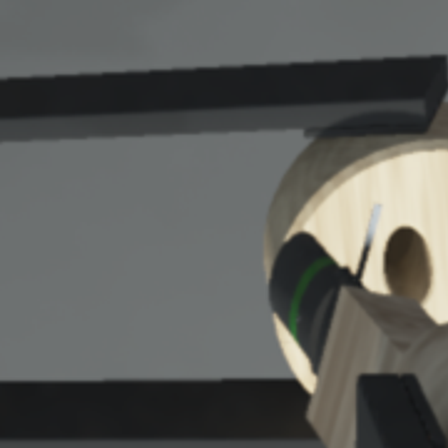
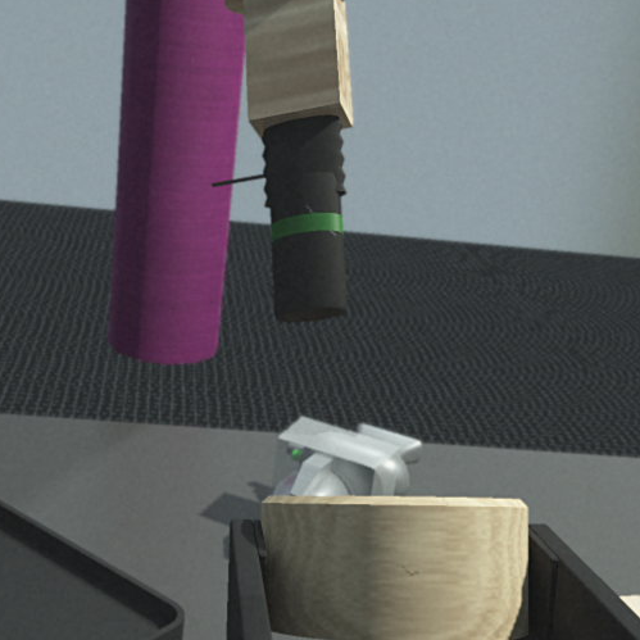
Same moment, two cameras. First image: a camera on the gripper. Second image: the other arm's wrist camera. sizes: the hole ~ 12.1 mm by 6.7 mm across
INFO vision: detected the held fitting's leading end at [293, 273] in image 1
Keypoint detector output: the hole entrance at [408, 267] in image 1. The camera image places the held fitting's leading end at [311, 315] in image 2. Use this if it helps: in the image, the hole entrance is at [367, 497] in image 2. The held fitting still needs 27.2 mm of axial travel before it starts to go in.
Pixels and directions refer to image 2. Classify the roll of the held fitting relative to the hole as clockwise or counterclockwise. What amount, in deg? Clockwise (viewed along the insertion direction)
clockwise, 22°
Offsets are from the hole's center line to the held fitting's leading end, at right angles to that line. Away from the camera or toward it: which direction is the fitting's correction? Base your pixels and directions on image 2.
Away from the camera.
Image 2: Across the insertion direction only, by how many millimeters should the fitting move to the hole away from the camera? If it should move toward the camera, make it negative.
+18.1 mm
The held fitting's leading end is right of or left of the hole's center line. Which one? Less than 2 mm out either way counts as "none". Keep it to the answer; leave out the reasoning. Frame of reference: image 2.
left
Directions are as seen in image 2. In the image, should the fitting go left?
No
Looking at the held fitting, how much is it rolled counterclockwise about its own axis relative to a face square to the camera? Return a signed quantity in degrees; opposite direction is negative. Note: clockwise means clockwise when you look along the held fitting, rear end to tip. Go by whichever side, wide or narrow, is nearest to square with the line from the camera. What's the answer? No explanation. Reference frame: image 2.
-15
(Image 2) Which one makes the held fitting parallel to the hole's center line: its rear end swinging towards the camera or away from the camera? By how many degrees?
towards, 8°
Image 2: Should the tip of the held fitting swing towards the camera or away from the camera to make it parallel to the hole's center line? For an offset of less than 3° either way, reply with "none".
away
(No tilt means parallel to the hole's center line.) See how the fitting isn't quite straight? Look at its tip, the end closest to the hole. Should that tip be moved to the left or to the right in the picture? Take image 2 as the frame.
Left
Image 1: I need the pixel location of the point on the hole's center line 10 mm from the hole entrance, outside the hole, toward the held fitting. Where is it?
[418, 293]
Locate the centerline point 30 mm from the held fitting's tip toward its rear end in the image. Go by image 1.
[355, 351]
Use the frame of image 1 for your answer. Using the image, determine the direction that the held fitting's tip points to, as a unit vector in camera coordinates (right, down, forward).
[-0.19, -0.23, 0.95]
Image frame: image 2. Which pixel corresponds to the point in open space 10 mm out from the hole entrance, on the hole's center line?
[368, 436]
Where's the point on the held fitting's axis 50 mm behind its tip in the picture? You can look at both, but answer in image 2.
[295, 25]
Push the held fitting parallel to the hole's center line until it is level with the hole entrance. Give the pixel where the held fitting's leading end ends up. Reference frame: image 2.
[308, 495]
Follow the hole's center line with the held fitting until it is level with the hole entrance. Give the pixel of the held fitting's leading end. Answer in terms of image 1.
[277, 203]
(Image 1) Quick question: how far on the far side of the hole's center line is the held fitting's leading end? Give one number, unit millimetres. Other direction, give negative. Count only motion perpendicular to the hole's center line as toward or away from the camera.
-14.4
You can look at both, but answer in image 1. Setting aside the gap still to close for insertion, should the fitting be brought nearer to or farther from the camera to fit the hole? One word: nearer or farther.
farther
